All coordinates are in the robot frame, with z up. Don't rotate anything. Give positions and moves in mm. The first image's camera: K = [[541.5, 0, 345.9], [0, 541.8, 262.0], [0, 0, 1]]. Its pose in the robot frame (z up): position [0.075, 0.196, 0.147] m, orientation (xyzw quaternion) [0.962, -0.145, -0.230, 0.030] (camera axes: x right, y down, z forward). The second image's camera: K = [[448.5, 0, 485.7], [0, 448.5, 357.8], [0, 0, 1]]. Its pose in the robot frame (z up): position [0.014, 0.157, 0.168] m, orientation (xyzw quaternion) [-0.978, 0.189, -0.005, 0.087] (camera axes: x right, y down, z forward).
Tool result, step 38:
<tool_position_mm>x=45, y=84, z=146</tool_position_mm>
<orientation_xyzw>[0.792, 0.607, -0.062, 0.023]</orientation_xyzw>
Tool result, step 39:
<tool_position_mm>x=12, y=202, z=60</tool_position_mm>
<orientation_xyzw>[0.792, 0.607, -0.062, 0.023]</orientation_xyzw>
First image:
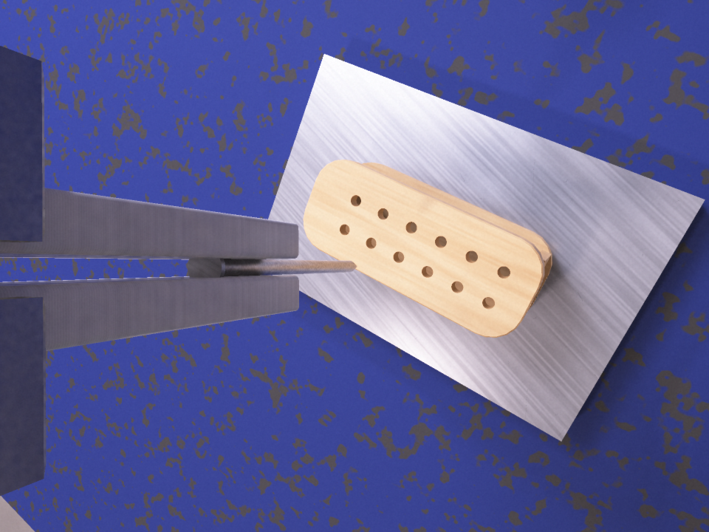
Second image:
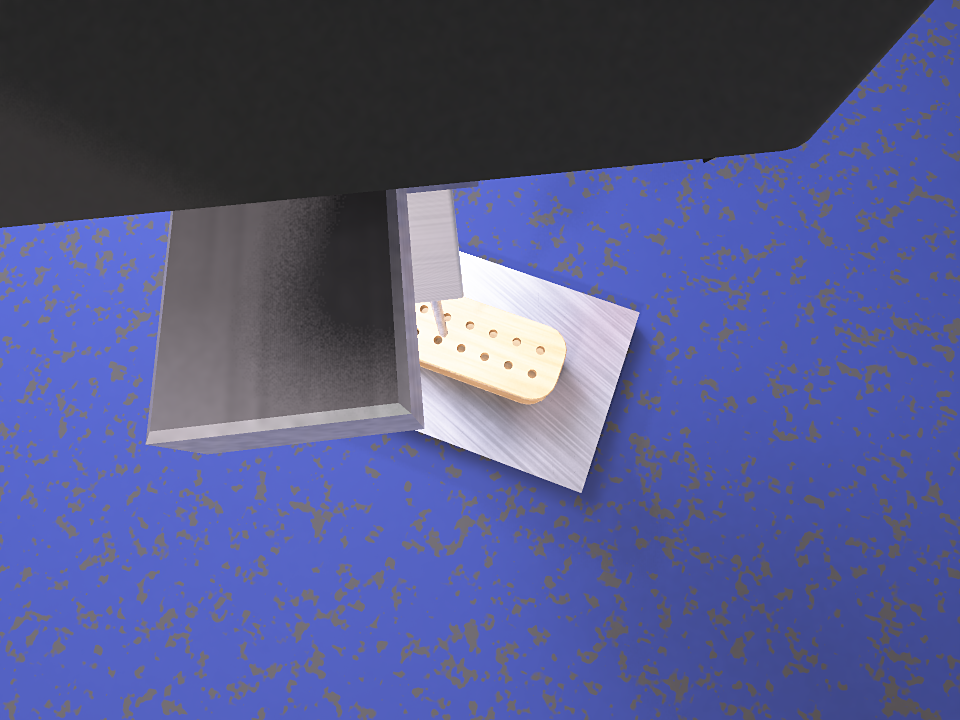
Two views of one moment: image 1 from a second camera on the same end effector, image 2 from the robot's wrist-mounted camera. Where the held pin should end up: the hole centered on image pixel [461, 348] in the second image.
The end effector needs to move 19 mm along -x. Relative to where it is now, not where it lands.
x=-19, y=0, z=0
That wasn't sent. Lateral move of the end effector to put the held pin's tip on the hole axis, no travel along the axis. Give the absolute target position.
x=16, y=201, z=60
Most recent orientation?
[0.792, 0.607, -0.062, 0.023]
